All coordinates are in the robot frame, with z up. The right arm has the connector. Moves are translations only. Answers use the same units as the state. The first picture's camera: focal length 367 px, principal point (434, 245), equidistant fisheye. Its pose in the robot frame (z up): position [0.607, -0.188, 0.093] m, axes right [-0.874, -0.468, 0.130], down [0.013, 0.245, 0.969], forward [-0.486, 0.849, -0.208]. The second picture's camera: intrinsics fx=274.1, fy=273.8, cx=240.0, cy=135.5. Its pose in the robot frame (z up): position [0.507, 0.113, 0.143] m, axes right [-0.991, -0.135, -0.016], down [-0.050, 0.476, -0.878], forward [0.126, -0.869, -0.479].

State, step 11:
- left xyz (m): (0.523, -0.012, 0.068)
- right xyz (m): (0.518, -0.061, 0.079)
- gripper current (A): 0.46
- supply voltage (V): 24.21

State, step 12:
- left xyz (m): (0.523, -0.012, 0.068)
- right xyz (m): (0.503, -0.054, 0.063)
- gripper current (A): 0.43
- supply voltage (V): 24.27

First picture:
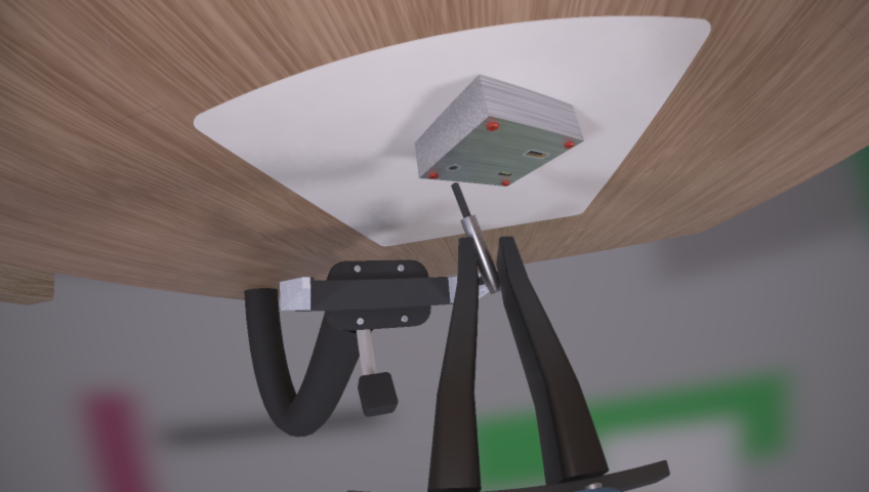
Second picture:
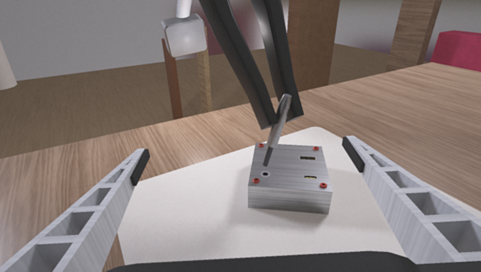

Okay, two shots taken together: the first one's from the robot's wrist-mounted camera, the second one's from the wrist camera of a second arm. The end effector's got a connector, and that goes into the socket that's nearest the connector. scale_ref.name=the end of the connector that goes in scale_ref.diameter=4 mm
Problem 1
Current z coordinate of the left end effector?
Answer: 0.068 m
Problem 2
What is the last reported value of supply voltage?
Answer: 24.27 V
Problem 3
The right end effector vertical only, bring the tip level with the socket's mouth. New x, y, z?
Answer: (0.503, -0.054, 0.055)
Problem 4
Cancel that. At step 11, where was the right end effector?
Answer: (0.518, -0.061, 0.079)
